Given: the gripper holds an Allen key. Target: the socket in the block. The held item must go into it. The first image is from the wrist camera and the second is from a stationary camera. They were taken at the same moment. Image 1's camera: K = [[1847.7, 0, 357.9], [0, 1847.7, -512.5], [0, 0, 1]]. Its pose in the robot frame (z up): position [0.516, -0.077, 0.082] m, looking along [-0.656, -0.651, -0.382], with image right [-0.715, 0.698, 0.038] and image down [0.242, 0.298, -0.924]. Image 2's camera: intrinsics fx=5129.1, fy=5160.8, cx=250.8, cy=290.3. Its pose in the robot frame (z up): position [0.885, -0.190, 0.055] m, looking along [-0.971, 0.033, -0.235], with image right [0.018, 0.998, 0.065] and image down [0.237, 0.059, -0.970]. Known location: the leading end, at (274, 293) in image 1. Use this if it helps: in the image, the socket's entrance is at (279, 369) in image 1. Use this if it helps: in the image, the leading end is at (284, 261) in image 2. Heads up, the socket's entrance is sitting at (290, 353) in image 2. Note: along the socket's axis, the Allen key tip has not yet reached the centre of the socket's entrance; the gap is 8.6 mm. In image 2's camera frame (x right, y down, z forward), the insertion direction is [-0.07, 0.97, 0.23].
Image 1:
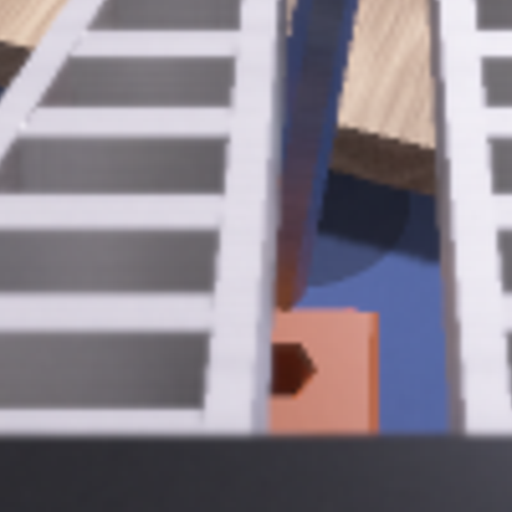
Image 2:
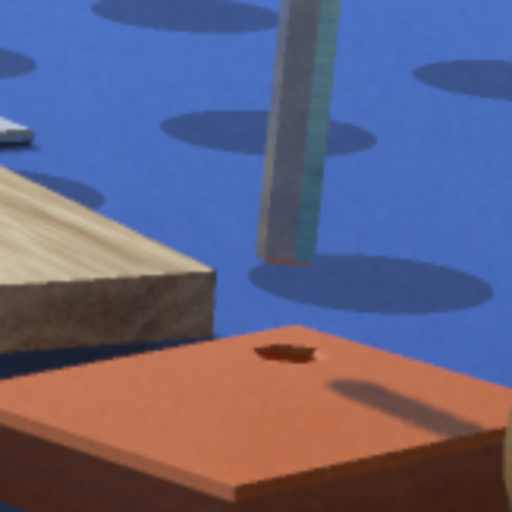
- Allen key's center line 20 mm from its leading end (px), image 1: (306, 115)
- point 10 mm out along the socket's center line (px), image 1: (282, 289)
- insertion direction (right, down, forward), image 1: [-0.04, 0.92, 0.38]
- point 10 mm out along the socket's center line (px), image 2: (297, 247)
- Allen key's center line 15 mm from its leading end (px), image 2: (300, 98)
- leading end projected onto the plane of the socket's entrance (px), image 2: (278, 352)
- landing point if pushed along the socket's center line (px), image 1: (272, 361)

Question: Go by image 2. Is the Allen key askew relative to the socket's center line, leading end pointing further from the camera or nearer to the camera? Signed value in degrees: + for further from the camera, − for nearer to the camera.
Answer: -7

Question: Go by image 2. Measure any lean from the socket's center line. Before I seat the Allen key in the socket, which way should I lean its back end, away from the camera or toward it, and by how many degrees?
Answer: Toward the camera, by 7 degrees.

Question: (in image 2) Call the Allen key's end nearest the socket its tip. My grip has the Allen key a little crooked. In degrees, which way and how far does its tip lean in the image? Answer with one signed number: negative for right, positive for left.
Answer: 2°

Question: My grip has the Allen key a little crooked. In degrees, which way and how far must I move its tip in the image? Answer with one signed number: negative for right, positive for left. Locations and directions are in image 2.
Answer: -2°

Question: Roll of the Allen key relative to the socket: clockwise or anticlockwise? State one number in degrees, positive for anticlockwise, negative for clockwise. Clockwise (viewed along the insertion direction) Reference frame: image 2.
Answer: 1

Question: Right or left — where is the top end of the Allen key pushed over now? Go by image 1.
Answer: It is pushed over to the right.

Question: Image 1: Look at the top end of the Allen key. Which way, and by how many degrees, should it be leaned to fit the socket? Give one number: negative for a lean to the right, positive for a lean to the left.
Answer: +7°

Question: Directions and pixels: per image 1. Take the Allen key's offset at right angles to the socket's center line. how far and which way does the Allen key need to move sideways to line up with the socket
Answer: 0.7 mm right

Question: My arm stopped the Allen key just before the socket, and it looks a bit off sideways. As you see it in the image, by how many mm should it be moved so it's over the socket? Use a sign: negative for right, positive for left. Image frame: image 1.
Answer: -0.7 mm
